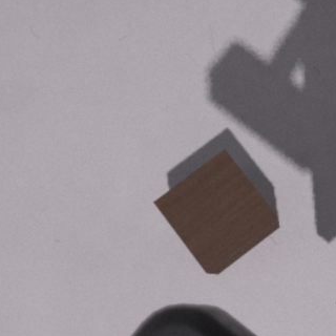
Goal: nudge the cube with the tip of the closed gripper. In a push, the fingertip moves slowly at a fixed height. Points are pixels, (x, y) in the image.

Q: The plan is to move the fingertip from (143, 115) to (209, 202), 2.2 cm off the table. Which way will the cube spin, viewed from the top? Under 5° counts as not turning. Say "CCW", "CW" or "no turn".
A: no turn

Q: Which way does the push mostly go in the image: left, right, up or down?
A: down
